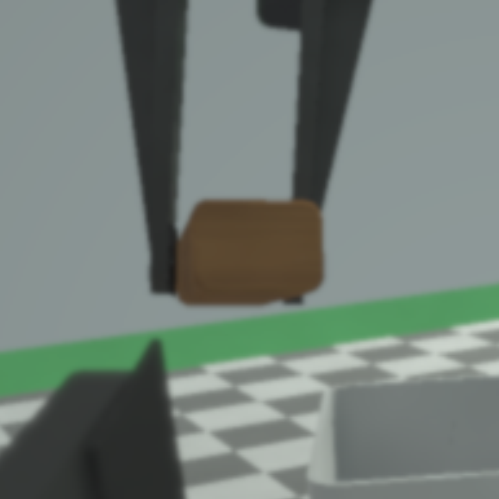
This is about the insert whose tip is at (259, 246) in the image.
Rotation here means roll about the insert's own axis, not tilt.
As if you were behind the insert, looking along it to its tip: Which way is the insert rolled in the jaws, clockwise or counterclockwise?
clockwise

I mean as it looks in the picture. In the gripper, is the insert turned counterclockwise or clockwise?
counterclockwise
